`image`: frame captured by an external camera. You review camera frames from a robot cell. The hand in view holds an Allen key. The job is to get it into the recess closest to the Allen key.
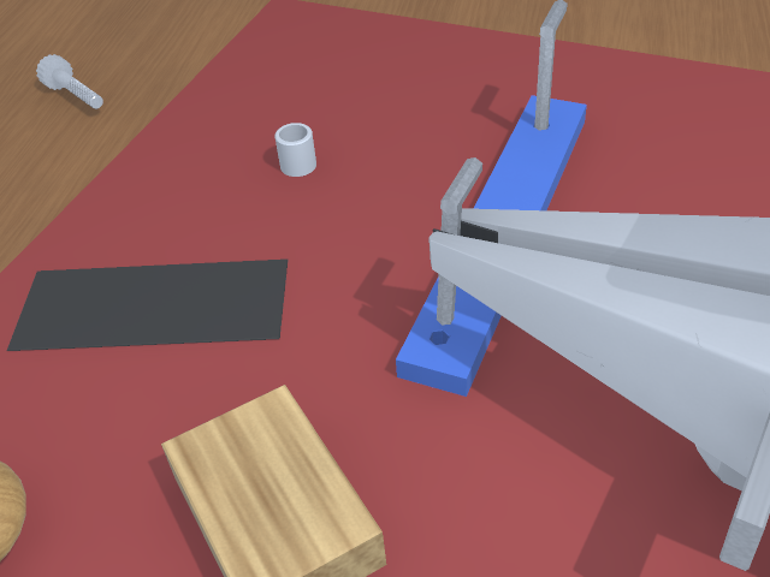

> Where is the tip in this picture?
(445, 319)

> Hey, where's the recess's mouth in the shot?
(439, 337)

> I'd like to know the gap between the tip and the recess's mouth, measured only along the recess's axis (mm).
4 mm

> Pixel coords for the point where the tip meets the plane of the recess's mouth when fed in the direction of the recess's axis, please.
(445, 327)

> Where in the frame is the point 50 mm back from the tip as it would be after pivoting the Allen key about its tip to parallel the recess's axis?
(442, 192)

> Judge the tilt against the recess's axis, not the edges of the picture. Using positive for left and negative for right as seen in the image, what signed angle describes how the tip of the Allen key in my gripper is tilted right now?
3°

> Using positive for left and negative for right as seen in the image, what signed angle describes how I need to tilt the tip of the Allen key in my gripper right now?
-3°

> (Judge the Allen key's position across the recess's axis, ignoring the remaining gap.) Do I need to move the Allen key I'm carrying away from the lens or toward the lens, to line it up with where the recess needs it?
I need to move it toward the lens.

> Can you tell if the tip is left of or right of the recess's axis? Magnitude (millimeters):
right, 2 mm

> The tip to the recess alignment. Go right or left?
left
